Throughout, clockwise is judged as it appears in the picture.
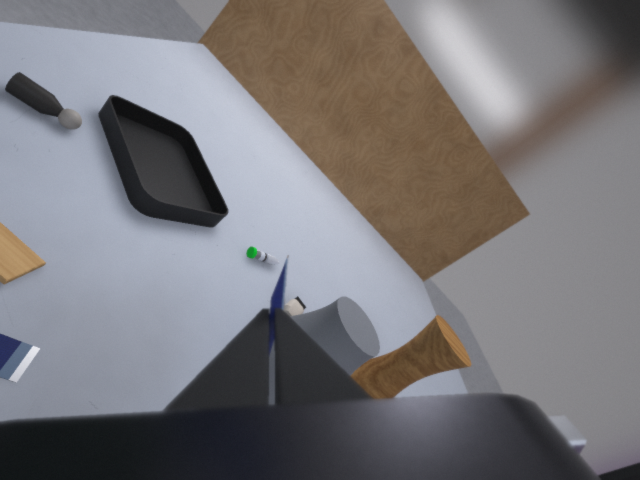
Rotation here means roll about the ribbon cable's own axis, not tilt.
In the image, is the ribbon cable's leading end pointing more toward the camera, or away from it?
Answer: Away
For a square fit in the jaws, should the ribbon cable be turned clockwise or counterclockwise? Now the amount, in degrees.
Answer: 4 degrees counterclockwise
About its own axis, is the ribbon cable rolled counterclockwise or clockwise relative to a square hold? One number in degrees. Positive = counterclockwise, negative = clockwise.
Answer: -4
